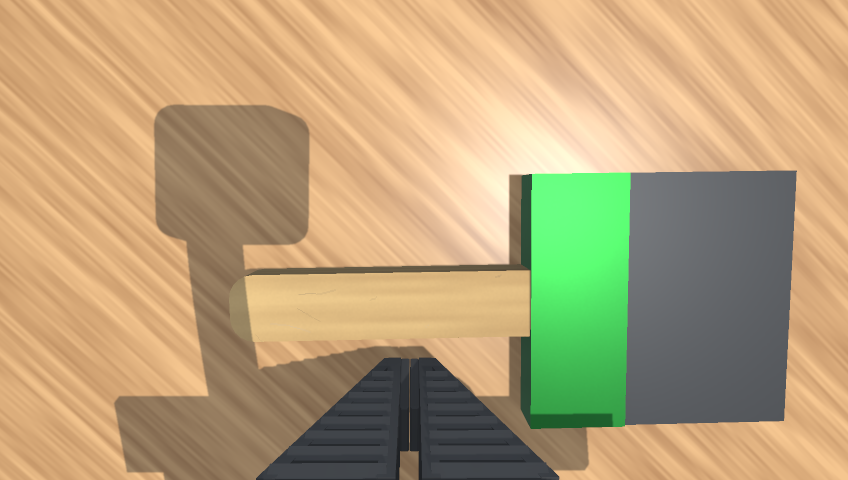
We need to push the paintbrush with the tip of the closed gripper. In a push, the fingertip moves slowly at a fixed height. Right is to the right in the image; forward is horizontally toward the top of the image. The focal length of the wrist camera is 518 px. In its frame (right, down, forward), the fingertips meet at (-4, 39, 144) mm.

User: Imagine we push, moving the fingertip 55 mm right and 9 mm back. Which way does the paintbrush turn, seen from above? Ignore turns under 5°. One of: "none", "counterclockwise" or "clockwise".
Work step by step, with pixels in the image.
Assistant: The push goes from (409, 379) to (605, 410).
In the image, it goes mostly right.
The center of mass is at (570, 298).
The push's line passes below the center of mass.
Pushing right, below the center of mass, turns it counterclockwise.
Answer: counterclockwise
